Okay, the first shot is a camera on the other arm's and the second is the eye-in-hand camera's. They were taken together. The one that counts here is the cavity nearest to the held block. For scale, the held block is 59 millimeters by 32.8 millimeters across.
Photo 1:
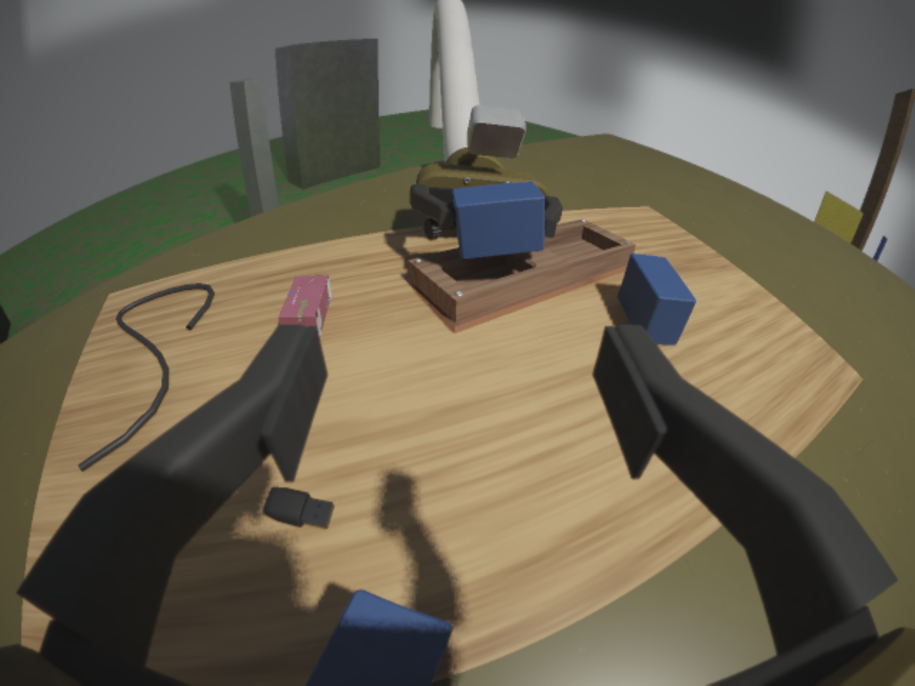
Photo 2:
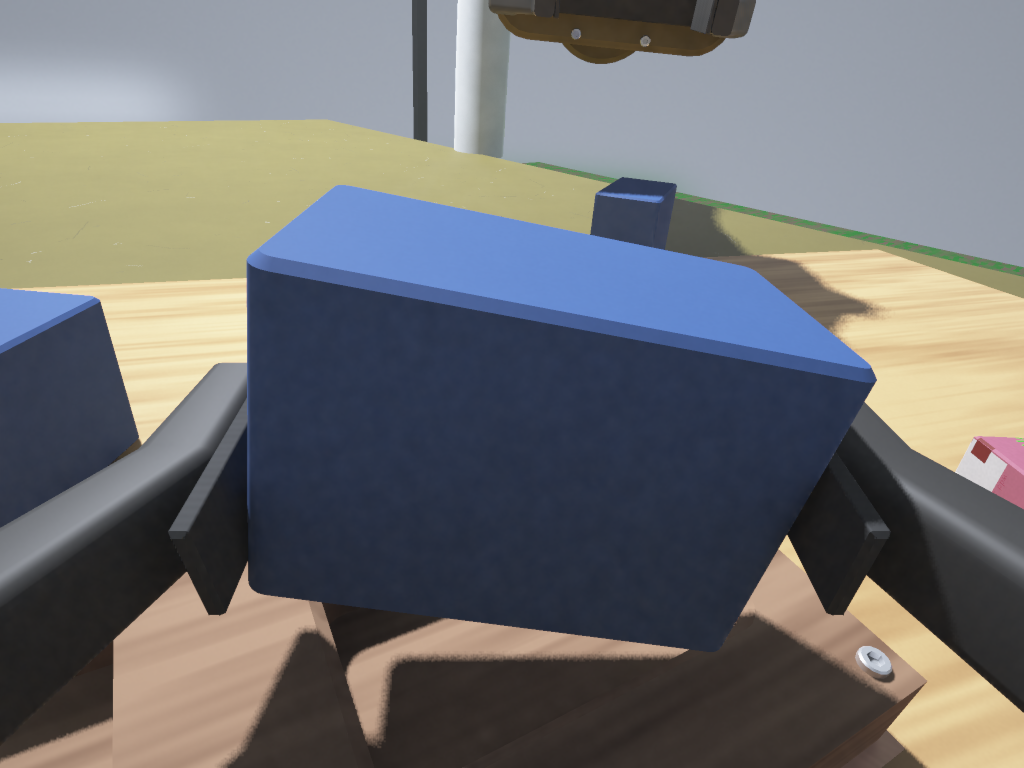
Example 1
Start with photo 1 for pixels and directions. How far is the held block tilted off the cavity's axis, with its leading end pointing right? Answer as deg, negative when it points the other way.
+6

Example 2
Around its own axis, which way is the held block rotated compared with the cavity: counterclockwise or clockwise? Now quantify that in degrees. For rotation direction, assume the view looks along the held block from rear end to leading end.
Clockwise, 28 deg

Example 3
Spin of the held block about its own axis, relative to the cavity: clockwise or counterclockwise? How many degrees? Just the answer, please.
Clockwise, 28 deg

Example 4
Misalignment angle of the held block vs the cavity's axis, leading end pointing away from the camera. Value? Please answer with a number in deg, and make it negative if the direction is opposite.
+5

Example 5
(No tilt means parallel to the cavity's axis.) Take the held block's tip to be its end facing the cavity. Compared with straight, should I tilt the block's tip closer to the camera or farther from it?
Closer to the camera.

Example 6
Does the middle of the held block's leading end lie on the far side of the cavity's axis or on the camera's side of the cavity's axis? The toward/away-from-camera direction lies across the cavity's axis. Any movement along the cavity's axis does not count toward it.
Far side

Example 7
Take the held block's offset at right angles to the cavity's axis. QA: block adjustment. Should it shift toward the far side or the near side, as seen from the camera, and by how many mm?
Near side, 4.1 mm
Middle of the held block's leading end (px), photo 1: (499, 244)
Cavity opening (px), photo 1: (488, 265)
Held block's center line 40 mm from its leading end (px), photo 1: (496, 193)
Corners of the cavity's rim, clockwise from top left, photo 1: (439, 265), (506, 247), (536, 265), (466, 286)
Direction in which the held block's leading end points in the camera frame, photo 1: [0.11, 0.75, 0.65]
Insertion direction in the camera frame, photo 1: [0.00, 0.80, 0.61]
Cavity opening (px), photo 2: (535, 590)
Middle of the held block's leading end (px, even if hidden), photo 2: (493, 533)
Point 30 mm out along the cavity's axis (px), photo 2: (562, 446)
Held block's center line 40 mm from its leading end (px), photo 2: (563, 269)
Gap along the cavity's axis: 15.4 mm
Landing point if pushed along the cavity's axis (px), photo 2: (485, 601)
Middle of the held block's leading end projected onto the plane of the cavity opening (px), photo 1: (498, 263)

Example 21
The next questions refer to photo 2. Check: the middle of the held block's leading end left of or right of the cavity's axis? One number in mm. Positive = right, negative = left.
-7.5

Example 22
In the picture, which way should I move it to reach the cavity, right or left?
right
